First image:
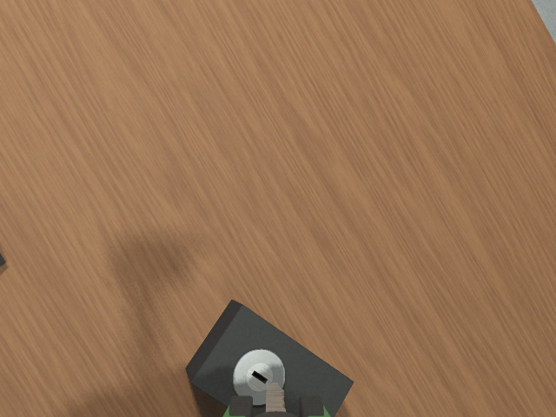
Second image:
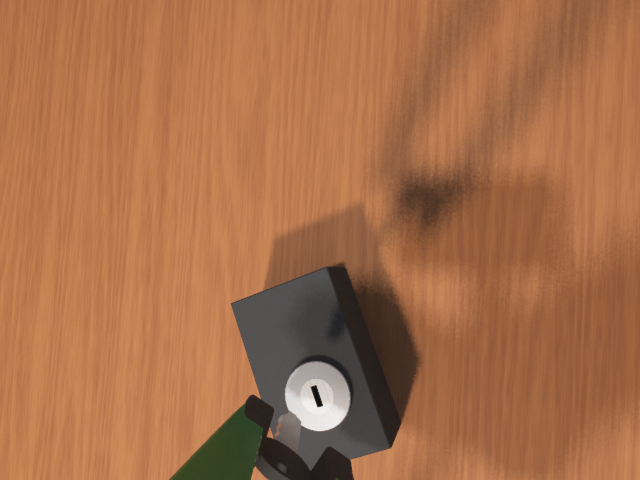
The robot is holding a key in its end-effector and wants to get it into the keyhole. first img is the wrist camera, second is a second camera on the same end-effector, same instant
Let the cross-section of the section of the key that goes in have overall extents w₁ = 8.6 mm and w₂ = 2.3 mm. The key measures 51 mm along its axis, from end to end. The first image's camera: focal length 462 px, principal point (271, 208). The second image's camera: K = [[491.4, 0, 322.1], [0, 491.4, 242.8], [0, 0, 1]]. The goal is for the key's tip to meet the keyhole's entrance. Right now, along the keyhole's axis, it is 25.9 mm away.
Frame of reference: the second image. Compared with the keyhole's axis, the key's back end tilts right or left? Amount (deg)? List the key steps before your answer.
Tip at (290, 414)
30 mm back along its center line: (284, 447)
If it were straight, that would be at (258, 441)
The difference has a component of 24.9 px right
At about 3.03 px/mm, that's 24.9 / 3.03 = 8.2 mm
Its back end leans asin(8.2 / 30) = 16° that way, so its tip points left
Final answer: 16° right
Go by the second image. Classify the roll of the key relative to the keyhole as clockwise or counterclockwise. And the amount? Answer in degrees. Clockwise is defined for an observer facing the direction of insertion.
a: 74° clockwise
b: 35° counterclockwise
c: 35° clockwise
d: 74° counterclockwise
b
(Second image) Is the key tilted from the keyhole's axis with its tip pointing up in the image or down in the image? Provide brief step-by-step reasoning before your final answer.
Tip at (290, 414)
30 mm back along its center line: (284, 447)
If it were straight, that would be at (258, 441)
The difference has a component of 5.1 px down in the image
At about 3.3 px/mm, that's 5.1 / 3.3 = 1.5 mm
Its back end leans asin(1.5 / 30) = 3° that way, so its tip points up in the image
Final answer: up
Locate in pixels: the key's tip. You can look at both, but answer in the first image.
(275, 385)
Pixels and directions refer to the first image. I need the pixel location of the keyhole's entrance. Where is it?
(259, 377)
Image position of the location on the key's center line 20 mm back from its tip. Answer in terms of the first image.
(275, 402)
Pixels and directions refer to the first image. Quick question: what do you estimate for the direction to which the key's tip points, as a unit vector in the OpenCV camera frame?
[0.00, 0.00, 1.00]
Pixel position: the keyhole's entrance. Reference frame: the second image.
(316, 396)
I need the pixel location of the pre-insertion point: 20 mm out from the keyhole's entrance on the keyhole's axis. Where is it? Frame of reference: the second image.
(301, 408)
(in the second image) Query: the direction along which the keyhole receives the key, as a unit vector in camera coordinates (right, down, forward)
[0.27, 0.06, 0.96]
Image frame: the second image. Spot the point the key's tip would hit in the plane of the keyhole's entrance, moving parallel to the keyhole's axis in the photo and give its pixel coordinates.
(311, 397)
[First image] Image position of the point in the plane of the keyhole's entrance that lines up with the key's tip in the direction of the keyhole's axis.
(262, 372)
